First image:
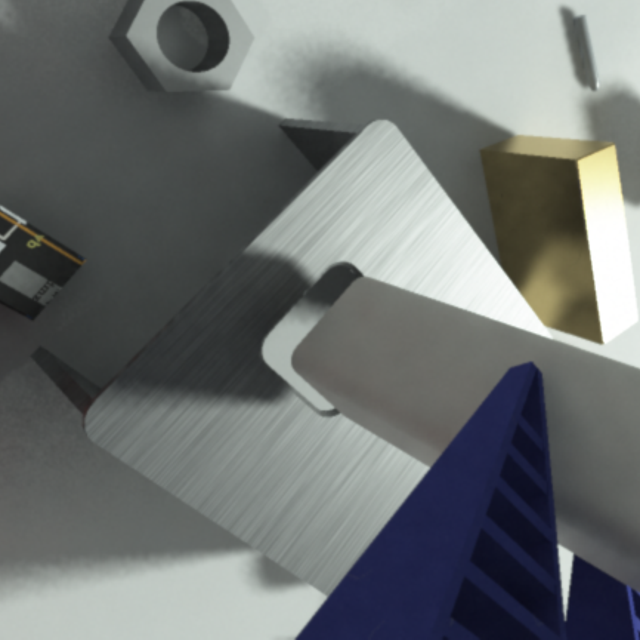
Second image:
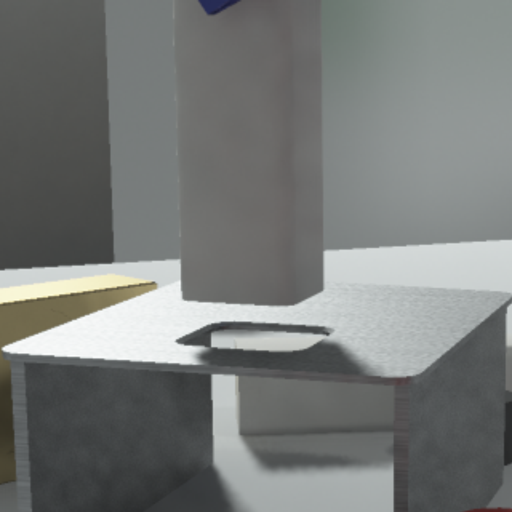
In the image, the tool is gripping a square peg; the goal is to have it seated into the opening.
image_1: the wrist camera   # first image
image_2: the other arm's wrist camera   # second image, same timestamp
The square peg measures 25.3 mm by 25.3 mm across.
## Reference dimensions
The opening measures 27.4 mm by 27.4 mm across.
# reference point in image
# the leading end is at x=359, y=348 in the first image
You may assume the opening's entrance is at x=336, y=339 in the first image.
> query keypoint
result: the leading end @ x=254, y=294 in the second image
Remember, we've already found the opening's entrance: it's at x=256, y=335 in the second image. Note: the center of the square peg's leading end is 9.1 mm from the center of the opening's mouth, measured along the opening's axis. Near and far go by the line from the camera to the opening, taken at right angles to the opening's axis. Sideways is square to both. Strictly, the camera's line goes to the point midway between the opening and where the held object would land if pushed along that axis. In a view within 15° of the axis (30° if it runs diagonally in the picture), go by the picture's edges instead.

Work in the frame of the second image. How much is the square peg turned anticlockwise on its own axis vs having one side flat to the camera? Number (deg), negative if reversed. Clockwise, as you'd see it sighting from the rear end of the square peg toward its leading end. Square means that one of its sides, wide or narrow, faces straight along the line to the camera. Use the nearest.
-20
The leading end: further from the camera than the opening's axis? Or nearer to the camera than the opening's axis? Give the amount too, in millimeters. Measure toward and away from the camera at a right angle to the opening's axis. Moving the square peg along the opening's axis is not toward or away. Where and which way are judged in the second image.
Further, 0.4 mm
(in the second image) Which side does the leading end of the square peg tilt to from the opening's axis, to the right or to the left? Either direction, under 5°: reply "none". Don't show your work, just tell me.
none
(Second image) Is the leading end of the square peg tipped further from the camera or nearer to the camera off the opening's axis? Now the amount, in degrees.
0°
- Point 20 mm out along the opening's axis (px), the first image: x=385, y=362
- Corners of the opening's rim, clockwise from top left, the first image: x=341, y=256, x=407, y=328, x=332, y=421, x=254, y=352
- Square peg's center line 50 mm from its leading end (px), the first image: x=510, y=418
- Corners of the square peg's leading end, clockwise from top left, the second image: x=175, y=300, x=220, y=282, x=328, y=288, x=291, y=307
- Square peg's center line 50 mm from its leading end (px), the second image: x=250, y=59
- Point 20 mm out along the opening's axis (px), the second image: x=255, y=244
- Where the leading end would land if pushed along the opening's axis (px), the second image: x=255, y=335
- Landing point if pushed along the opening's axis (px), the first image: x=339, y=338
